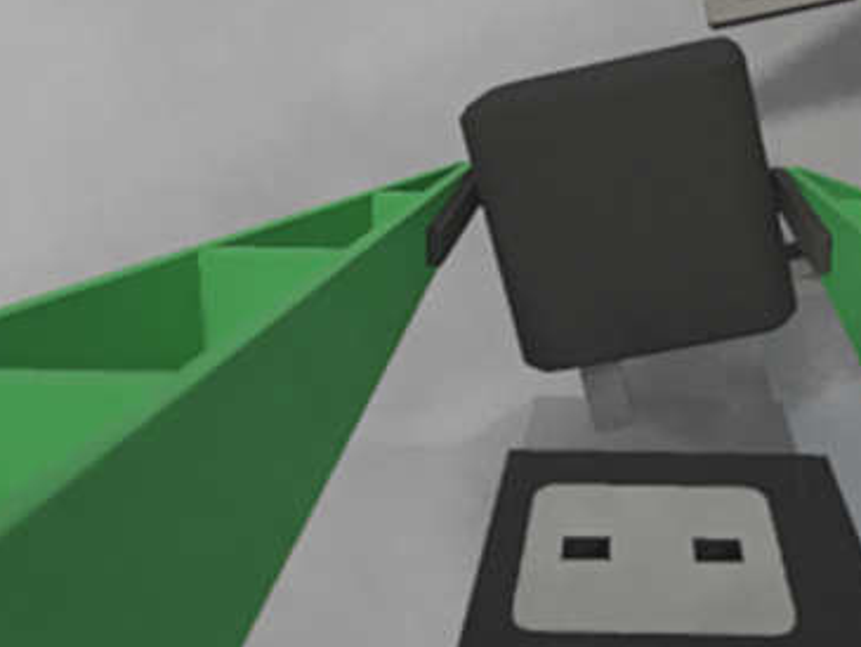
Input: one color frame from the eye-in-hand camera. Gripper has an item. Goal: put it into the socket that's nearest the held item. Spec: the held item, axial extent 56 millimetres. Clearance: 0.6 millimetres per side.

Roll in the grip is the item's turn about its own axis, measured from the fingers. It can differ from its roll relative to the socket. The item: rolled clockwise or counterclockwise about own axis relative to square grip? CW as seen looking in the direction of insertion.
Clockwise
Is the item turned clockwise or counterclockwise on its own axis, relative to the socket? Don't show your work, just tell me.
Clockwise
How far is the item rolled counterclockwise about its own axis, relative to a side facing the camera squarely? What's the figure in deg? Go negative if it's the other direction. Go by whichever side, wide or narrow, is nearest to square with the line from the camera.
-7
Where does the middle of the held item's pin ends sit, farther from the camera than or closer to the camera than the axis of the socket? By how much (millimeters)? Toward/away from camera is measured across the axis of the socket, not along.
Closer, 3.6 mm
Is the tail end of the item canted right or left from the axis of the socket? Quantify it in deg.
Left, 14°
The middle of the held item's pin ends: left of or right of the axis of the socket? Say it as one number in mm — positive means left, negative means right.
-4.7
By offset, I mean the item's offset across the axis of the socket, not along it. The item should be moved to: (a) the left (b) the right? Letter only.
a
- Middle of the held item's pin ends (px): (684, 413)
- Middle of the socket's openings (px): (652, 549)
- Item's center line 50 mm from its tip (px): (611, 108)
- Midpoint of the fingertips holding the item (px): (630, 178)
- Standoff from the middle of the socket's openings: 26.7 mm
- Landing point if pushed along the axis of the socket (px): (679, 566)
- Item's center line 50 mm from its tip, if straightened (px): (693, 100)
